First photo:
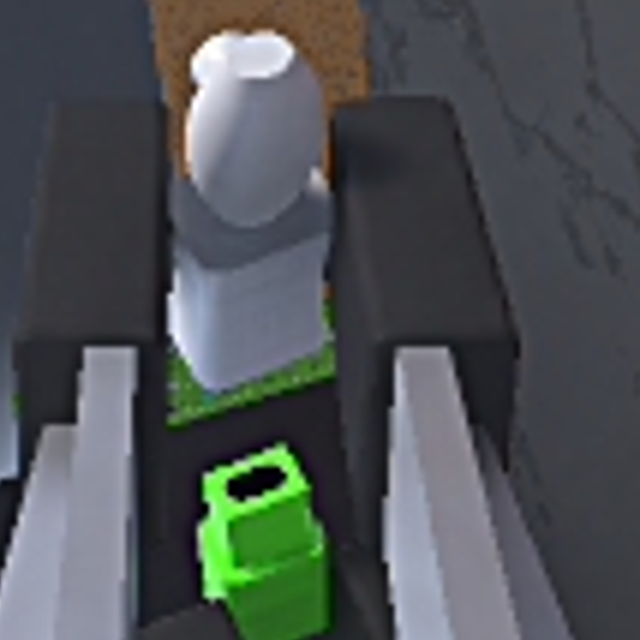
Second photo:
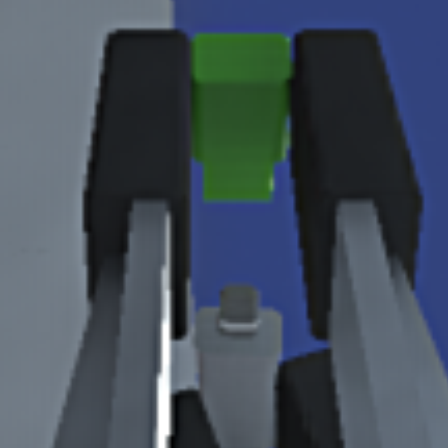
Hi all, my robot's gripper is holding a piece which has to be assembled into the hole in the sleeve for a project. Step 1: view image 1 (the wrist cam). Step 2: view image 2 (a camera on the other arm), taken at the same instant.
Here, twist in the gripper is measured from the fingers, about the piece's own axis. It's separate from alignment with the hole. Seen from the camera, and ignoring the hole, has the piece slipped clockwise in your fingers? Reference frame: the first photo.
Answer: No

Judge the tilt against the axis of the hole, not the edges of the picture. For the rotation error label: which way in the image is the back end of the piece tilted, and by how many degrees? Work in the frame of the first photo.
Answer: Right, 4°

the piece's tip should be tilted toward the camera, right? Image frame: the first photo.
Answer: yes

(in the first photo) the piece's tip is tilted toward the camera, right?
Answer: no

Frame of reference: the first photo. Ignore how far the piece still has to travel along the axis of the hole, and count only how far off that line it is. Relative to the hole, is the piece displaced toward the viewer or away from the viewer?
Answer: Toward the viewer

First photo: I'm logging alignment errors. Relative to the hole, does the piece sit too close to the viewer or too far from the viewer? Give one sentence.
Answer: It sits too close to the viewer.
